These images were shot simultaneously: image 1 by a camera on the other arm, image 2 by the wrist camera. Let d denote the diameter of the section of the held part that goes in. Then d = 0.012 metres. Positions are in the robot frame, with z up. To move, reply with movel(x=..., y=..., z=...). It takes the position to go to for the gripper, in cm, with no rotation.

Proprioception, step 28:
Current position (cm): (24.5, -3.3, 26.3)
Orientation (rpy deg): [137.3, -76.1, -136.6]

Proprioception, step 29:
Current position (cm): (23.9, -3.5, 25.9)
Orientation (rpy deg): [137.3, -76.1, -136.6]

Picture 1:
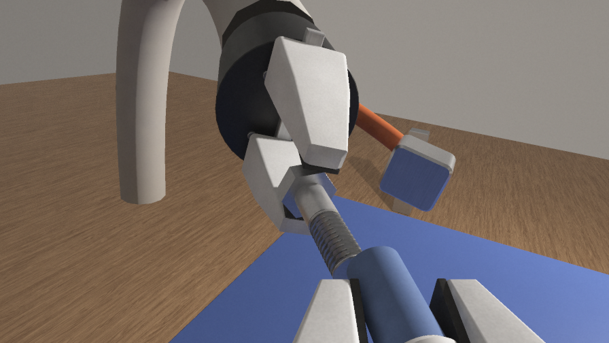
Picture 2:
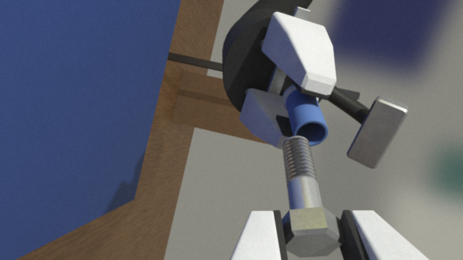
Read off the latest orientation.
[137.3, -76.1, -136.6]
